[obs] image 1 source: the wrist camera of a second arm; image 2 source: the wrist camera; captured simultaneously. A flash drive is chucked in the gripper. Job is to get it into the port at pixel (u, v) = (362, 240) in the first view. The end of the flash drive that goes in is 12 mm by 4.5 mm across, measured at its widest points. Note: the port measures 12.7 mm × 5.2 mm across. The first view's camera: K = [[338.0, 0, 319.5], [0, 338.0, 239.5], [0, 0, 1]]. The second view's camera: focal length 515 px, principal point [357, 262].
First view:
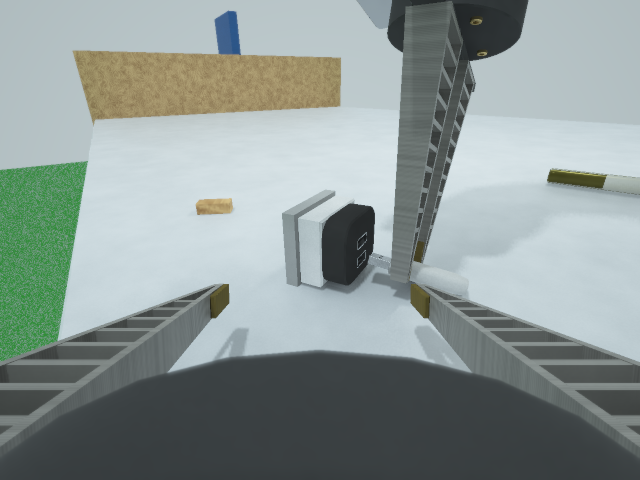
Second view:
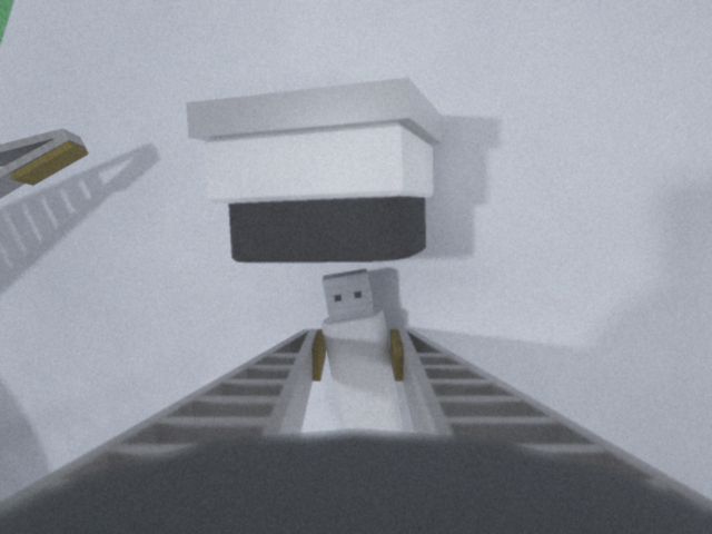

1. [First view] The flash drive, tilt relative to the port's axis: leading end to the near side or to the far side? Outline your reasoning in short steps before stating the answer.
If it were straight, the flash drive would be seen about 73° from end-on
It's seen about 82° from end-on
Its rear end leans 82 - 73 = 9° to the far side, so its leading end points to the near side
=> Near side
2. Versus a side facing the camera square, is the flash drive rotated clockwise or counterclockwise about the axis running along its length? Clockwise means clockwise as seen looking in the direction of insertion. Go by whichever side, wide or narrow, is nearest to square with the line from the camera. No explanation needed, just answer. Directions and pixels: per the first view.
Counterclockwise
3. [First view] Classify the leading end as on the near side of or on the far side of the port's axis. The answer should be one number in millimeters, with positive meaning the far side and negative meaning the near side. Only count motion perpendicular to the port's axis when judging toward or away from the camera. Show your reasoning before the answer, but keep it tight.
The first view: leading end at [370, 257], port at [362, 240]
The second view: leading end at [344, 273], port at [333, 255]
Let g be the gap along the axis, d the offset away from the first view's camera, and s the offset downward in the first view
s ≈ 8.4 mm
In the first view it looks 6.4 mm out along the axis: 0.94 g + 0.33 d - 0.01 s = 6.4
In the second view it looks 2.7 mm across the axis (right is positive): 0.99 d - 0.12 s = 2.7
Solving: g = 5.6 mm, d = 3.7 mm
=> 3.7
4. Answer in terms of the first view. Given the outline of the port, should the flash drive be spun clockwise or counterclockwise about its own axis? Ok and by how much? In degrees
Counterclockwise, 17 degrees
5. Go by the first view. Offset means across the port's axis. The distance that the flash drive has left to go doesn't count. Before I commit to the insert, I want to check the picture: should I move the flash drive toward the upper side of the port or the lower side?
Move it toward the upper side in the picture.
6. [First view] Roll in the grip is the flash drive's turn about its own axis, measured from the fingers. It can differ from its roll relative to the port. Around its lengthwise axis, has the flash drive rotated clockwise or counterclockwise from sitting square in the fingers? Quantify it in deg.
Clockwise, 1 degree
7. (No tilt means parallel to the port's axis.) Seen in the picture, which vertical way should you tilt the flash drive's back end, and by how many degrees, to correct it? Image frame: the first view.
Up, 5°
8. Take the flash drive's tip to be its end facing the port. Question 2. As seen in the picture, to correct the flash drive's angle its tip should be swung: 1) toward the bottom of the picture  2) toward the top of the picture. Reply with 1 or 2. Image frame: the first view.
1
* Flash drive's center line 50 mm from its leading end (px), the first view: [462, 285]
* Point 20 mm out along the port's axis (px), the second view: [336, 336]
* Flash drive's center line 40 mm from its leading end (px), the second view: [369, 410]
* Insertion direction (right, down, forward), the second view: [-0.04, -0.99, -0.10]
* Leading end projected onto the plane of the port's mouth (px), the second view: [343, 252]
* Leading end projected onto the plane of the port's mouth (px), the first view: [361, 255]
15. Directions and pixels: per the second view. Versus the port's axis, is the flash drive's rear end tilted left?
No
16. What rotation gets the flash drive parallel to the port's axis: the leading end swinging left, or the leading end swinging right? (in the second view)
Right
